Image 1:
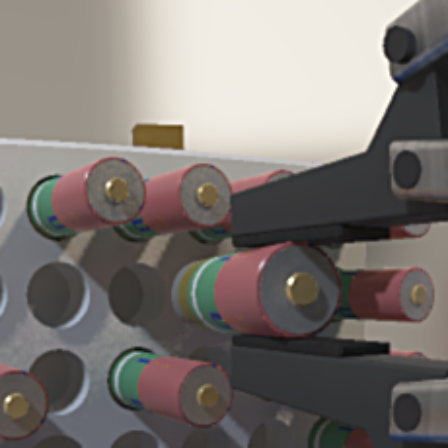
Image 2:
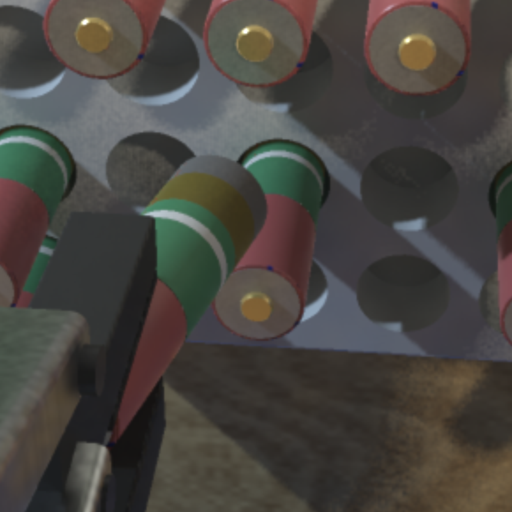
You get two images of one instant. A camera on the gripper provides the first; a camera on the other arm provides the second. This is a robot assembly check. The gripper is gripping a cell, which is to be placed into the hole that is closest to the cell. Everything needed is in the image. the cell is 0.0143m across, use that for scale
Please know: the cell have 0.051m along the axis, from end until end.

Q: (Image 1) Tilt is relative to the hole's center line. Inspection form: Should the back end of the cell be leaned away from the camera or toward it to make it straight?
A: The back end should be leaned 13° away from the camera.

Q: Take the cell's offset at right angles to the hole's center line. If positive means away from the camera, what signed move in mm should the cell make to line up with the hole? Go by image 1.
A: +4.4 mm

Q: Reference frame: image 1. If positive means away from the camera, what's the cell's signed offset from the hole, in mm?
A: -4.4 mm
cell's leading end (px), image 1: [203, 295]
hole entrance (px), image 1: [137, 294]
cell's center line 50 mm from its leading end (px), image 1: [300, 289]
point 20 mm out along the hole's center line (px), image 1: [173, 295]
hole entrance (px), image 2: [281, 66]
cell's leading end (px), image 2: [220, 199]
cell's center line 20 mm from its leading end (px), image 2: [163, 273]
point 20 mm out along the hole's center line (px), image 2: [268, 126]
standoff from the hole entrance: 41.7 mm
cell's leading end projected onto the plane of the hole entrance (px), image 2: [254, 64]
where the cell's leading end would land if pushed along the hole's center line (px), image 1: [122, 294]

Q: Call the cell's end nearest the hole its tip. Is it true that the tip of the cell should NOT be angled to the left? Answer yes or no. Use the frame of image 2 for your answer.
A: no

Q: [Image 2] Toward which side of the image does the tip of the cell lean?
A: Right
